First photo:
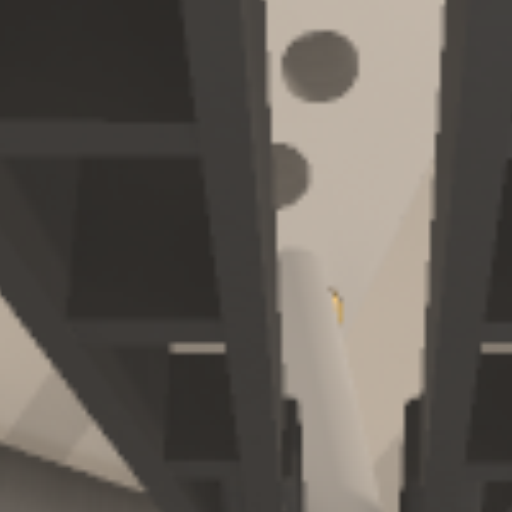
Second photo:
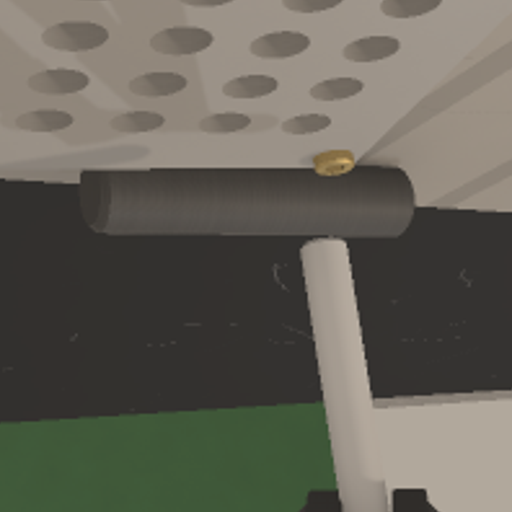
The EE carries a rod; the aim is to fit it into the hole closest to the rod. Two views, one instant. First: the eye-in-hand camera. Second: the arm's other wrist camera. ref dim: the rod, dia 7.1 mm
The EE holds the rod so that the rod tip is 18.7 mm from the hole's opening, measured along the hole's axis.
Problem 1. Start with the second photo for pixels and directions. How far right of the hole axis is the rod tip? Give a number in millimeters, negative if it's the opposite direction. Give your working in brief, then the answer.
Tip at (322, 242), hole at (305, 124)
Gap along the axis ≈ 18.7 mm
Pushed straight in, it lands at (304, 124)
Its miss has a component of 1.8 px left
Scale that way ≈ 6.54 px/mm
Offset = 1.8 / 6.54 = 0.3 mm
=> -0.3
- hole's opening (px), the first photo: (272, 176)
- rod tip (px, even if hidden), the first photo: (290, 275)
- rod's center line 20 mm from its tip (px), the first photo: (315, 400)
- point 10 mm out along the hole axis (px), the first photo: (283, 228)
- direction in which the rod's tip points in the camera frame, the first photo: [-0.14, -0.66, 0.73]
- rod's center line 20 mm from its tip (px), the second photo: (343, 371)
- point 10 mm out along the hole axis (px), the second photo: (315, 187)
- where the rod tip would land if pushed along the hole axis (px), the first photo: (270, 176)

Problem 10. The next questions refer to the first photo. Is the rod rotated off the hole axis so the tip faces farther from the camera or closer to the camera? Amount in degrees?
0°
